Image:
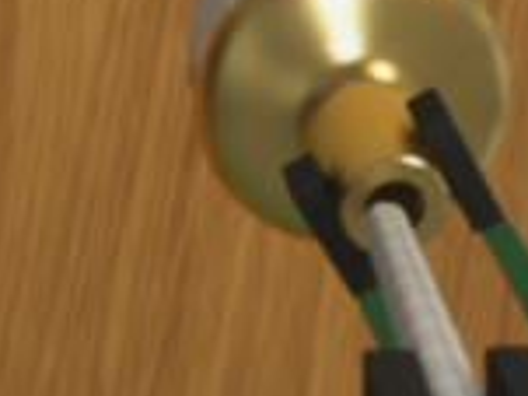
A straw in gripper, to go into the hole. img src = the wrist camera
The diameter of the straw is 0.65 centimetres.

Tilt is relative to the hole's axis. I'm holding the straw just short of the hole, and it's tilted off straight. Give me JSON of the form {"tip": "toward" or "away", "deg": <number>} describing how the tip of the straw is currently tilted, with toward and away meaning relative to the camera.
{"tip": "away", "deg": 14}
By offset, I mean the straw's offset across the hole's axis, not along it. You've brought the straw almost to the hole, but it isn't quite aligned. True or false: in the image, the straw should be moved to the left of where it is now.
False
